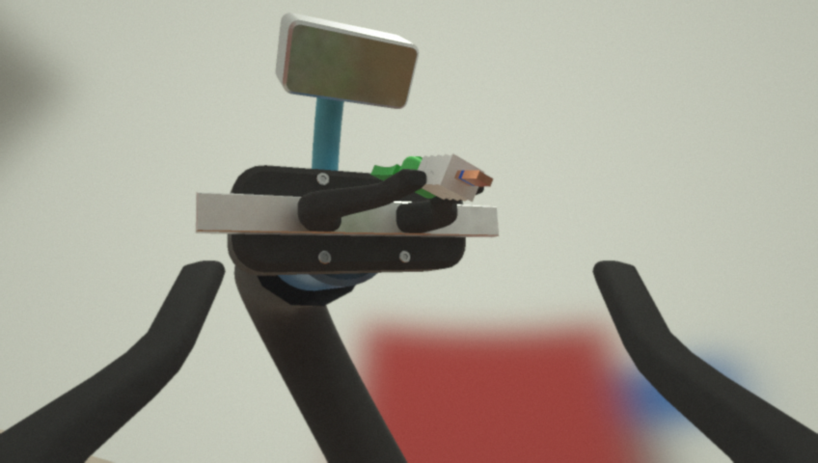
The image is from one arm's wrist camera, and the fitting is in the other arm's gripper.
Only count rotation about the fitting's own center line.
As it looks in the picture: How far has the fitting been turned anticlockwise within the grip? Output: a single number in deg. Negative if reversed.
-21

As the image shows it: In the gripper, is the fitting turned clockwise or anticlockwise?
clockwise
